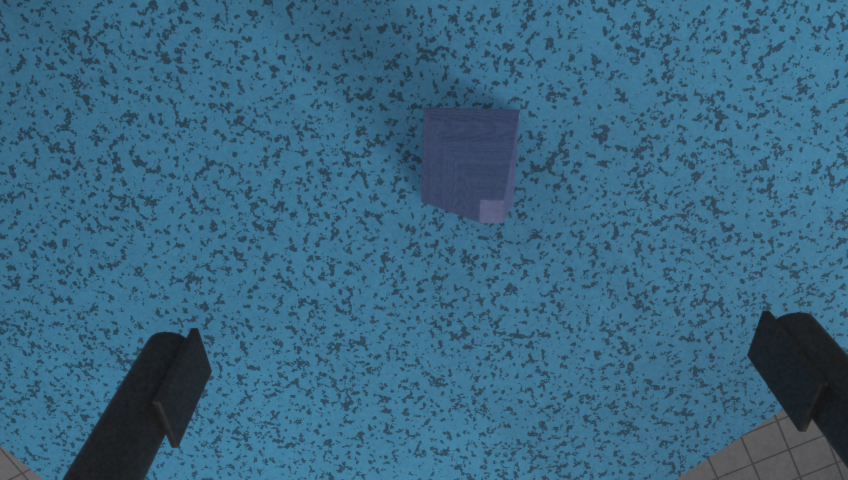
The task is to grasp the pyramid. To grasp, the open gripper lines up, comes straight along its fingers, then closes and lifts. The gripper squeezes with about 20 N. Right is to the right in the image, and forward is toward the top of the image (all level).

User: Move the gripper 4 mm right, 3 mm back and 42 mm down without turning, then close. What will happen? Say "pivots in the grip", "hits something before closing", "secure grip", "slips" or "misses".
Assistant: misses

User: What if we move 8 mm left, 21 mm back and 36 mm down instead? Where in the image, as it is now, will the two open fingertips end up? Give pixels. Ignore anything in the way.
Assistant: (238, 354) and (628, 343)

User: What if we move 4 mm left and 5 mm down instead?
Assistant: (197, 336) and (719, 320)

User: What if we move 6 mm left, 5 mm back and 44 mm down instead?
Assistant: (249, 286) and (630, 273)

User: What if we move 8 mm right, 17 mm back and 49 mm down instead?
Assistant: (310, 320) and (674, 309)
